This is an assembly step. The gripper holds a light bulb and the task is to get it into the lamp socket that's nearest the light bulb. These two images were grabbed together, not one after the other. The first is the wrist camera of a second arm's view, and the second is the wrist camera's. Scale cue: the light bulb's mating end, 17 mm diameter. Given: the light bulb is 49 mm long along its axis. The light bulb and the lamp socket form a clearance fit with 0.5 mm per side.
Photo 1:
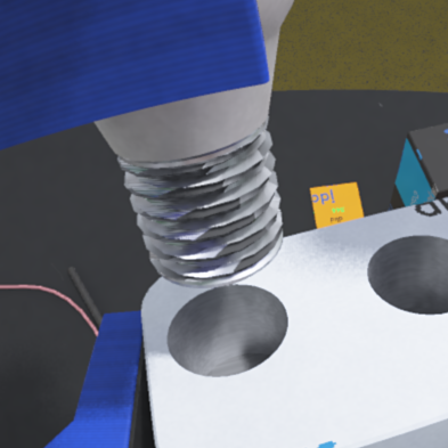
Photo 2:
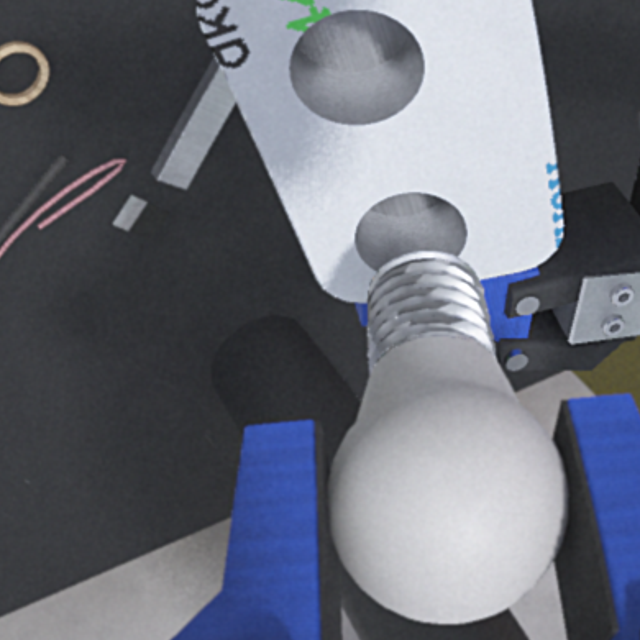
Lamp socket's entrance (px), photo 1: (226, 327)
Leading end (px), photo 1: (217, 246)
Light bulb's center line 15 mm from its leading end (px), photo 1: (192, 138)
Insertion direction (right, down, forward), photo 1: [0.15, 0.65, 0.74]
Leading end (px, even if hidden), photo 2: (424, 292)
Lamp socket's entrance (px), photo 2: (411, 237)
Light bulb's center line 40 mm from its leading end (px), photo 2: (450, 541)
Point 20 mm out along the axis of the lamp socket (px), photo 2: (425, 328)
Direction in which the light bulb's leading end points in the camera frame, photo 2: [0.03, -0.83, 0.56]
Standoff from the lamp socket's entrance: 15 mm
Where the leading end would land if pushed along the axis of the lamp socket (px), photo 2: (413, 227)
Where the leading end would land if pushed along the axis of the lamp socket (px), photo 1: (240, 327)
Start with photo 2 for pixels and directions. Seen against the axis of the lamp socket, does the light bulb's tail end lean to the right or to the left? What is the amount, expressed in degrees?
Left, 1°
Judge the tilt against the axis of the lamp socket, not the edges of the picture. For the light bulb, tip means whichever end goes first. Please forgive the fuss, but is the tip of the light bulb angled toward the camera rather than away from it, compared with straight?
No
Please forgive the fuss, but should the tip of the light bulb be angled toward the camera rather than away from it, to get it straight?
Yes
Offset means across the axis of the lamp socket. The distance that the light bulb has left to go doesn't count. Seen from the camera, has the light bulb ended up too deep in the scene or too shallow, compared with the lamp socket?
Too shallow
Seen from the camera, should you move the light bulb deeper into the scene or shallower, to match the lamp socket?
Deeper
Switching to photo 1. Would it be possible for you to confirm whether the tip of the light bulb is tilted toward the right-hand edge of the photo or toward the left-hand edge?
It is tilted toward the left-hand edge.
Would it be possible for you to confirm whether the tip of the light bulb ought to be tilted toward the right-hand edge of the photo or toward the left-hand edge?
It ought to be tilted toward the right-hand edge.
